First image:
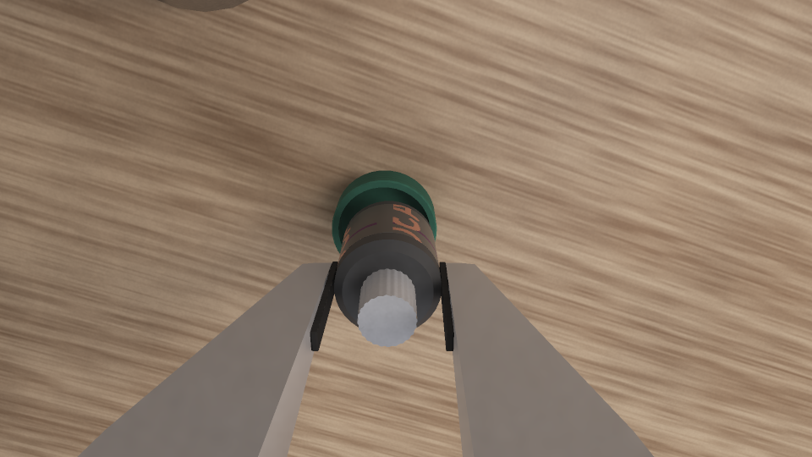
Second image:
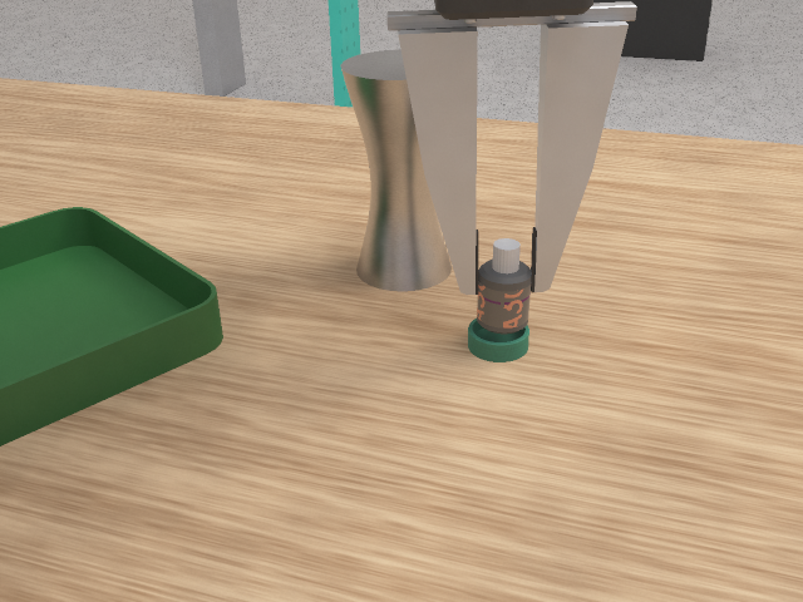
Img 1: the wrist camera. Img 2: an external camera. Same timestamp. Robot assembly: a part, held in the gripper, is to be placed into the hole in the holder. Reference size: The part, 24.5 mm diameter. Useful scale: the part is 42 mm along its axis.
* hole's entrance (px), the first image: (384, 231)
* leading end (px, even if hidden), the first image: (389, 240)
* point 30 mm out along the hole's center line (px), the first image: (379, 280)
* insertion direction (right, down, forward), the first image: [-0.01, -0.38, 0.93]
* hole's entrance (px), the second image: (498, 328)
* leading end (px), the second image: (502, 322)
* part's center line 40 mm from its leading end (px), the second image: (506, 247)
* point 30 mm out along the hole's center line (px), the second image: (500, 273)
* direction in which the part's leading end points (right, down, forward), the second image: [0.01, 0.87, 0.49]
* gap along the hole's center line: 4 mm
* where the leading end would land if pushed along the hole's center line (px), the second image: (502, 329)
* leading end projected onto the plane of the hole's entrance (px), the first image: (389, 235)
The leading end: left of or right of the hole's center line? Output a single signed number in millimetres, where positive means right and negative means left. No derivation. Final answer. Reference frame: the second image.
2
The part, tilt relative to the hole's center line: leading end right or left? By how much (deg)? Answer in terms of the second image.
left, 1 degree
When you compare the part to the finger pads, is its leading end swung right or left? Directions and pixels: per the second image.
left
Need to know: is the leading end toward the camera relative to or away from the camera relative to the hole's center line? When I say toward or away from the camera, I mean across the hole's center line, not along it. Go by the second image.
toward
